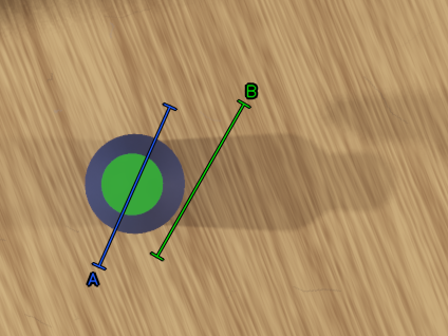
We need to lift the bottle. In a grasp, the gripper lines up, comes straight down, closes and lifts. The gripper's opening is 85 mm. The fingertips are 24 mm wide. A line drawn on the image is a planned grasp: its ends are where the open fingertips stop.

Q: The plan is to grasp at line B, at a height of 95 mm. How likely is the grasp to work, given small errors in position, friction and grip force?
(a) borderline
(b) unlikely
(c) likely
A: b
